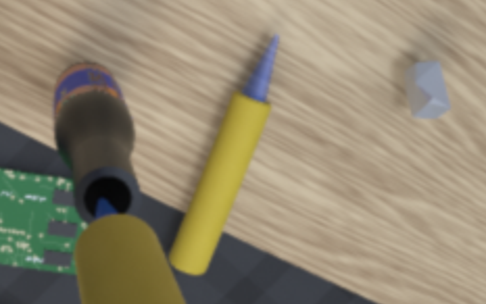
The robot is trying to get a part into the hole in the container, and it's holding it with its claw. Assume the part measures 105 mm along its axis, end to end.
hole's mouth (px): (107, 198)
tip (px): (102, 203)
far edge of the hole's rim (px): (112, 220)
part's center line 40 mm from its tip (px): (124, 280)
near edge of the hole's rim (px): (103, 176)
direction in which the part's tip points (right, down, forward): [-0.13, -0.22, 0.97]
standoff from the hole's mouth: 6.2 mm
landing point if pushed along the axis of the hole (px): (100, 194)
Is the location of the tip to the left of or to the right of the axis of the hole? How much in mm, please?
left, 1.5 mm
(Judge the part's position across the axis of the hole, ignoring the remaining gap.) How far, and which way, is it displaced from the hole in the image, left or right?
1.5 mm left
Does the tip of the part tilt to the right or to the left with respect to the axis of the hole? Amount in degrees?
left, 2°
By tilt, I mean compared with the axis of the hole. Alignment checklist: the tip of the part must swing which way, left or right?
right
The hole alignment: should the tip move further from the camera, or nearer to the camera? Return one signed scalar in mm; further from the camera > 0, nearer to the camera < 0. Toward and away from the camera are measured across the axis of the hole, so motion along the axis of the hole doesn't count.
1.5
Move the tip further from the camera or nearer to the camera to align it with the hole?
further
